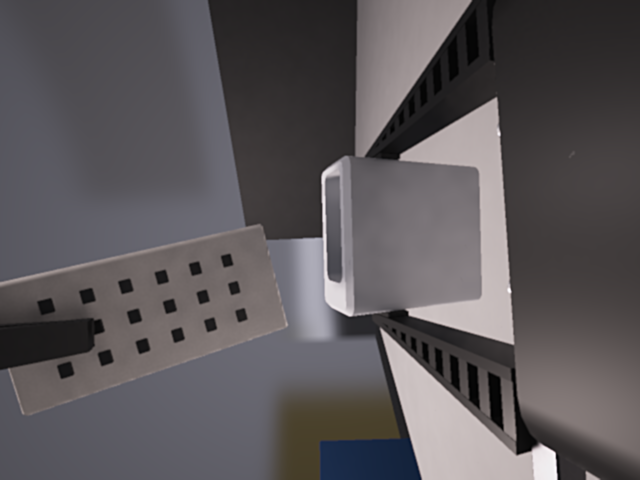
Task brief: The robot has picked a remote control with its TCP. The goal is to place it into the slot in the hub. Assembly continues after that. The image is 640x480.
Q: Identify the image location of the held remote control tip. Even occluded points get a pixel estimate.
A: (272, 274)
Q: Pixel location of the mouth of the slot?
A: (332, 227)
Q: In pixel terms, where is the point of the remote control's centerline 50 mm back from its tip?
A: (148, 309)
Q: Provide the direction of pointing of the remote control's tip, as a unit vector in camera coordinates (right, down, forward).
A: [0.92, -0.24, 0.30]
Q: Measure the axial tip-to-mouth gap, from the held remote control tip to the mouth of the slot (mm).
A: 26 mm
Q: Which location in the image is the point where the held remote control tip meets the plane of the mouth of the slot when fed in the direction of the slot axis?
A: (327, 271)
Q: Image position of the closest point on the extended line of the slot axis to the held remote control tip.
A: (274, 227)
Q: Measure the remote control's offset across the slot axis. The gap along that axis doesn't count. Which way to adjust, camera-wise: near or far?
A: Near.
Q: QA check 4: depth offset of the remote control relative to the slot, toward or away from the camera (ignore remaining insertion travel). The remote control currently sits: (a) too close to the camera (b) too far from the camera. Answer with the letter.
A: b
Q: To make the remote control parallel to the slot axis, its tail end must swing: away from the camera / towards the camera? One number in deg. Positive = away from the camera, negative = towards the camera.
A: -2.5
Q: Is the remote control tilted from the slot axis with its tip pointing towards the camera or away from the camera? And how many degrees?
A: Towards, 2.5 degrees
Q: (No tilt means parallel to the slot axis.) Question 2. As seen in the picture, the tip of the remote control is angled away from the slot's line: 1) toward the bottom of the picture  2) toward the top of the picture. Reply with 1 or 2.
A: 2
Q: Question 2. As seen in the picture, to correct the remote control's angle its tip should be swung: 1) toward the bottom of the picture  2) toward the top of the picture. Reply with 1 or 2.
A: 1
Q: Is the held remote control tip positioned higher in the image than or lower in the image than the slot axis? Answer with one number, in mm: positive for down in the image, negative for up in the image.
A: +20
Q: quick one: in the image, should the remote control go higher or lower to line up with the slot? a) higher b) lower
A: a
